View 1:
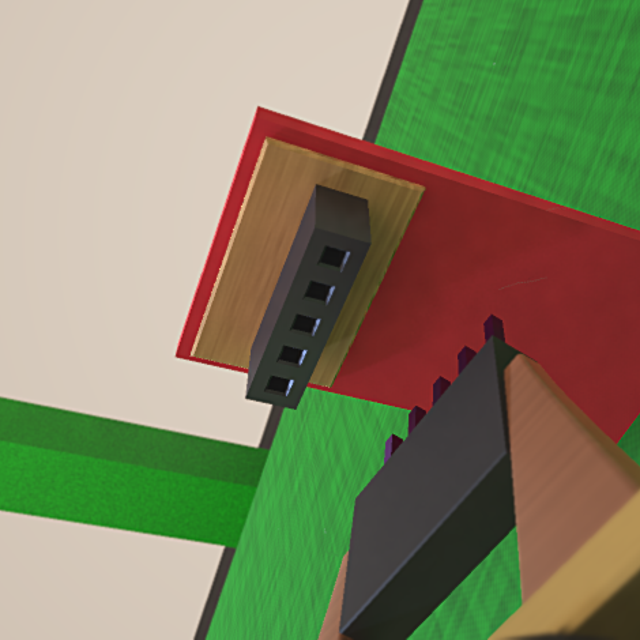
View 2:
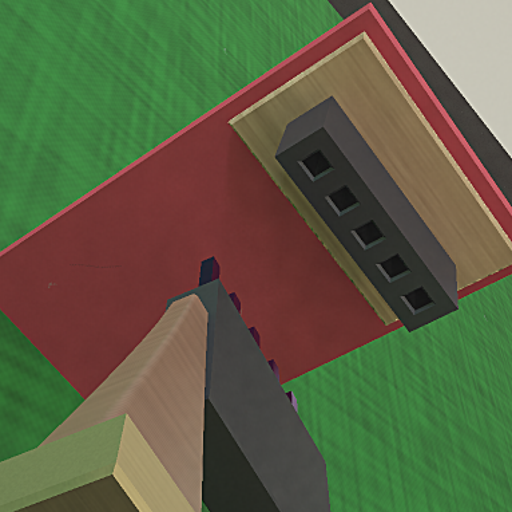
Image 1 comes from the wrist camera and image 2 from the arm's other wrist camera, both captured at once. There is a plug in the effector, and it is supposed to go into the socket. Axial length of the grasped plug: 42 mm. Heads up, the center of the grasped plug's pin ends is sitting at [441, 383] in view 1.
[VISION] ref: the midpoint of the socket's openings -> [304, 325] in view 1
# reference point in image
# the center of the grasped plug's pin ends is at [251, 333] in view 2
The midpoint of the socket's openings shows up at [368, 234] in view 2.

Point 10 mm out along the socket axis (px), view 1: [303, 362]
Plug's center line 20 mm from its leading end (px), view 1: [442, 456]
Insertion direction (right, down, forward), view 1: [-0.11, -0.55, 0.83]
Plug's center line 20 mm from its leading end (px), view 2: [250, 408]
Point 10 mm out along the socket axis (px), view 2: [364, 264]
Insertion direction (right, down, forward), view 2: [0.18, -0.44, 0.88]
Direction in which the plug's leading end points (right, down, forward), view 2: [0.00, -0.42, 0.91]
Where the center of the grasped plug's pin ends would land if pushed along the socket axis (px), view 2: [260, 304]
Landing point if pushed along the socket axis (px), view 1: [436, 350]
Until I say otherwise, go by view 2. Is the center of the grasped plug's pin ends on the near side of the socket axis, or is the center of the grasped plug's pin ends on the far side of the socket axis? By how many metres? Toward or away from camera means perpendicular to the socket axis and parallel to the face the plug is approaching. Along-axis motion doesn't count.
0.0201 m to the far side
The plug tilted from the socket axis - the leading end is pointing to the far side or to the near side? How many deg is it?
3° to the far side
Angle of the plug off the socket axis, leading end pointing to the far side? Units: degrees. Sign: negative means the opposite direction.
3
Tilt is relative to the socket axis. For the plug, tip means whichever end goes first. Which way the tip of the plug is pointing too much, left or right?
It points too much to the left.
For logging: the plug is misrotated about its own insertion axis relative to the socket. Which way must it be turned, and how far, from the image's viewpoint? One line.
counterclockwise 12 degrees
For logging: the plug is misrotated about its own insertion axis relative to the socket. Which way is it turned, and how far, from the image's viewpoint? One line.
clockwise 12 degrees
